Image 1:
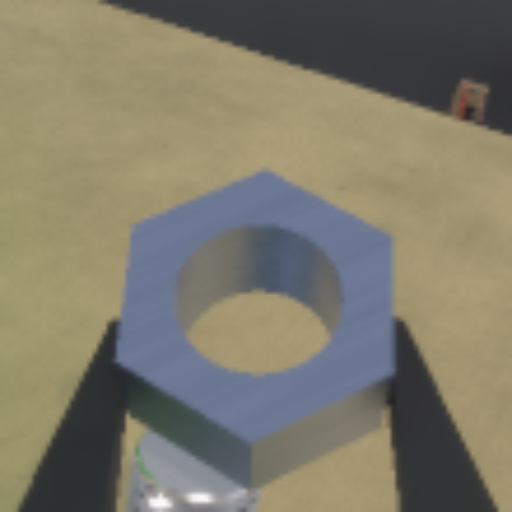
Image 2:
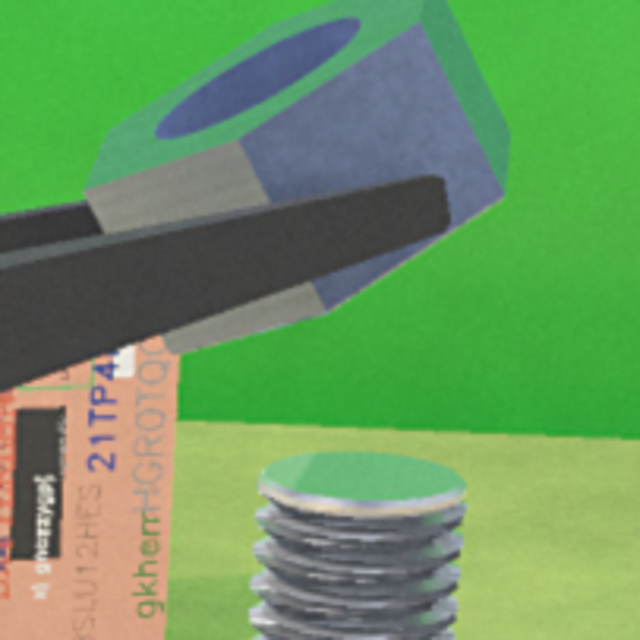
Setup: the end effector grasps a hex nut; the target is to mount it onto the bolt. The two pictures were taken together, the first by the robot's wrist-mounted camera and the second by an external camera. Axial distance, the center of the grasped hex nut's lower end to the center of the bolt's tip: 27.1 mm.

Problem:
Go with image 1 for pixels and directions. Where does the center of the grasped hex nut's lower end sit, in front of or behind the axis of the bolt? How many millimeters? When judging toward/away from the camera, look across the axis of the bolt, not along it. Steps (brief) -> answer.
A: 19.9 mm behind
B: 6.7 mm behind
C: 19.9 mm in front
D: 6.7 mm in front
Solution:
Image 1: leading end at (258, 358), bolt at (201, 453)
Image 2: leading end at (342, 246), bolt at (362, 475)
Let g be the gap along the axis, d the offset away from image 1's camera, and s the offset to the right in image 1
s ≈ 6.5 mm
In image 1 it looks 16.1 mm out along the axis: 0.76 g + 0.65 d - 0.01 s = 16.1
In image 2 it looks -3.9 mm across the axis (right is positive): 0.93 d + 0.36 s = -3.9
Solving: g = 27.0 mm, d = -6.7 mm
Final answer: D
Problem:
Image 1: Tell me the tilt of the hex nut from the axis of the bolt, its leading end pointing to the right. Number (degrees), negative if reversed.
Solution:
6
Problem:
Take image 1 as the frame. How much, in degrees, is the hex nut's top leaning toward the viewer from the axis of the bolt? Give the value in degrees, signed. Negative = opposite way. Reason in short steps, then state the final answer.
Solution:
If it were straight, the hex nut would be seen about 55° from end-on
It's seen about 26° from end-on
Its top leans 55 - 26 = 29° toward the viewer, so its leading end points away from the viewer
Final answer: 29
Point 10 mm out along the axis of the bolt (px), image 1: (209, 408)
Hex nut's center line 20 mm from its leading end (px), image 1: (258, 297)
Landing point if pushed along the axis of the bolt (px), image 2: (325, 493)
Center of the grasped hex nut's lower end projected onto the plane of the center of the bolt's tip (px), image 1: (233, 485)
